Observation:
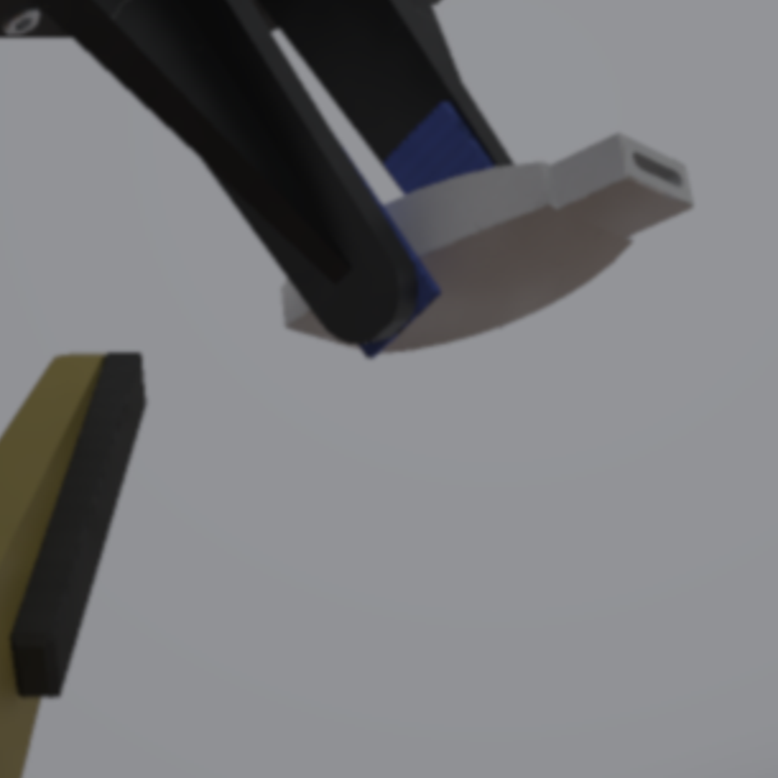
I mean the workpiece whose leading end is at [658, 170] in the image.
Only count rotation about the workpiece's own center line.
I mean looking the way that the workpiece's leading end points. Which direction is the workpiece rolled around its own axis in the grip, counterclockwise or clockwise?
Counterclockwise
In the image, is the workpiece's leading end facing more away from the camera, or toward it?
Toward
